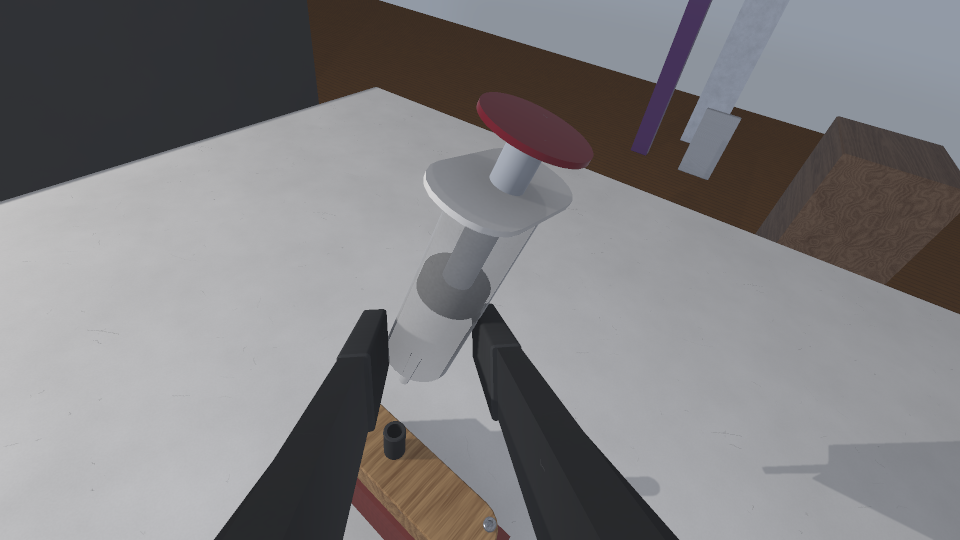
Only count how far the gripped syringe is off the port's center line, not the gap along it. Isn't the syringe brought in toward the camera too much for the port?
No
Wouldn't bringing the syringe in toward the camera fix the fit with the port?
Yes
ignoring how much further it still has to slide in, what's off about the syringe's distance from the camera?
it's too far
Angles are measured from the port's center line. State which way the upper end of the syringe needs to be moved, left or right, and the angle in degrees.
Left, 15 degrees
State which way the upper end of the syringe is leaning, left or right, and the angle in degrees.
Right, 15 degrees
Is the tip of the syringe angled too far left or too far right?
Too far left
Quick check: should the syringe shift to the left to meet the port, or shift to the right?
It should shift to the left.
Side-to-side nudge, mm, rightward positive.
-3.1 mm
